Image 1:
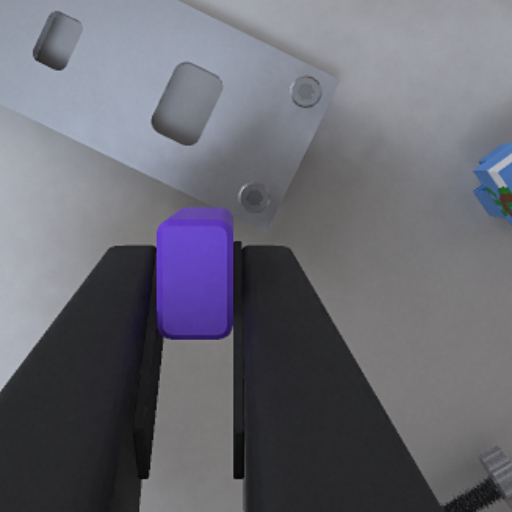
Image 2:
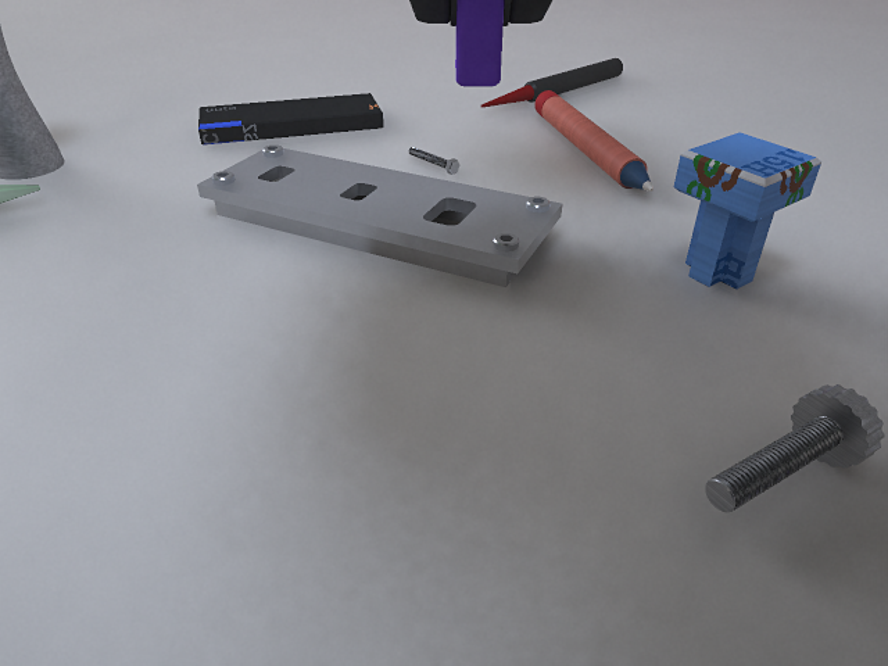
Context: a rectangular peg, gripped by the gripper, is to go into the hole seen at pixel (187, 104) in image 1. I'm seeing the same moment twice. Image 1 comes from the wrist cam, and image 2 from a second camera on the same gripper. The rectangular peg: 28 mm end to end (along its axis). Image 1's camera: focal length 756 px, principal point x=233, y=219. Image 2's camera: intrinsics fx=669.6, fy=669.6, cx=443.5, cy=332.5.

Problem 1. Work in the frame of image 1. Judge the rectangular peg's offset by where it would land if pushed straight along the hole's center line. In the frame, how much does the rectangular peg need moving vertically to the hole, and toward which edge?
26 mm, toward the top edge
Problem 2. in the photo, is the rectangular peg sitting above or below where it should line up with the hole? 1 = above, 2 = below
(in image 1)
2
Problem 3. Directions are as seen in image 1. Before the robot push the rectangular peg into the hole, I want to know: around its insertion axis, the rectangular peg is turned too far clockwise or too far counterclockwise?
Too far counterclockwise
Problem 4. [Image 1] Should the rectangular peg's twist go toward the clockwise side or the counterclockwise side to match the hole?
clockwise
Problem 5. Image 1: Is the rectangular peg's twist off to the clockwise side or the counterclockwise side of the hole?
counterclockwise
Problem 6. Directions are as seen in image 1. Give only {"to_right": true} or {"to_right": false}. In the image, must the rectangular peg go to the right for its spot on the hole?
{"to_right": false}
